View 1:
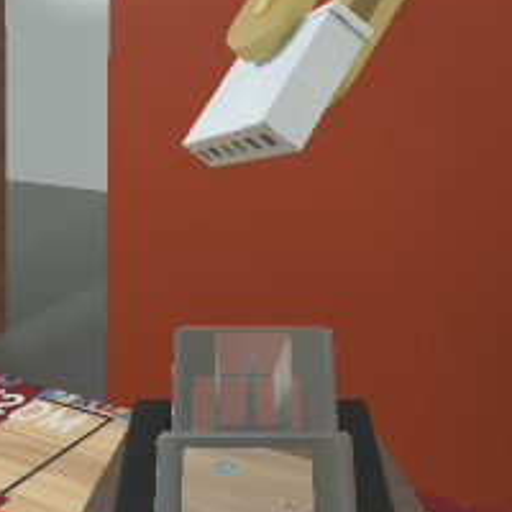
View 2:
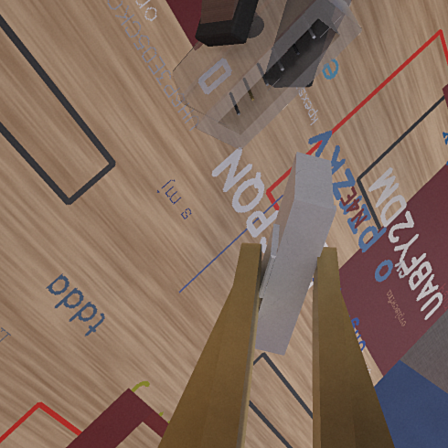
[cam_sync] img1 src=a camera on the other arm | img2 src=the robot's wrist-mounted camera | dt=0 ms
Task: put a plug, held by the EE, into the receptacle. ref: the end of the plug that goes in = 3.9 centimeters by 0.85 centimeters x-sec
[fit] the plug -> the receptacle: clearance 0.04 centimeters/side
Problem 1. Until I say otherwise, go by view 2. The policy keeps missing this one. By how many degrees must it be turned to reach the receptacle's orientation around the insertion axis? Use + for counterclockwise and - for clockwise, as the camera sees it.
-27.8°

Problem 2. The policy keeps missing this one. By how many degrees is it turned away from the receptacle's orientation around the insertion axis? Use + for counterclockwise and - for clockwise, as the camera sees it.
27.8°

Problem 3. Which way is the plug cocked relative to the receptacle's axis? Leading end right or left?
right

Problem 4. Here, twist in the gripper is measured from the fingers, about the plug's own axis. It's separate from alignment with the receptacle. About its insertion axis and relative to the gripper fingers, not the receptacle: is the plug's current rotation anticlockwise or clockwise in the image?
clockwise

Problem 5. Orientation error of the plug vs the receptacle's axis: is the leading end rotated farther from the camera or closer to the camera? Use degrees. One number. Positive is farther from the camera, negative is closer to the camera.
+28.7

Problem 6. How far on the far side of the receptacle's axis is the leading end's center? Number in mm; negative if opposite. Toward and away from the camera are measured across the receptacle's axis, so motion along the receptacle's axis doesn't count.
+8.4

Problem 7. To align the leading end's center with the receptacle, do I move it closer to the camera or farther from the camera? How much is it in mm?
closer, 8.4 mm

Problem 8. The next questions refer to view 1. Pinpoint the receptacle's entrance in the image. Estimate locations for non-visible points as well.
(249, 356)

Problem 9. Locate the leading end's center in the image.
(233, 148)

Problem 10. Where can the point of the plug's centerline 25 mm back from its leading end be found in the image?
(297, 45)

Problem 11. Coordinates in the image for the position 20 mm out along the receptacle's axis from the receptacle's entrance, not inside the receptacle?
(247, 227)

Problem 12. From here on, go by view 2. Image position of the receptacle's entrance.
(276, 80)

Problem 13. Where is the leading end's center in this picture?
(291, 224)

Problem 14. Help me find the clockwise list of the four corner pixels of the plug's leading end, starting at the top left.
(296, 151), (331, 160), (287, 289), (256, 281)

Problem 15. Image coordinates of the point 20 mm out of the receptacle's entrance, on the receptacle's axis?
(299, 131)

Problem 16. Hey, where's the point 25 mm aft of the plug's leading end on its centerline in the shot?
(289, 280)

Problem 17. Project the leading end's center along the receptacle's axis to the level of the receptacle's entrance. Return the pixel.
(248, 118)

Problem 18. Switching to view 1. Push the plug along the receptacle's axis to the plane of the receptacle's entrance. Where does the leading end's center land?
(234, 368)

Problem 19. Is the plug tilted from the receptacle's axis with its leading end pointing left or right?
left

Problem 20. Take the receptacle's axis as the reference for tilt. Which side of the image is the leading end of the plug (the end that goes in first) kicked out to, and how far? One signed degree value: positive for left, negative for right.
30.4°
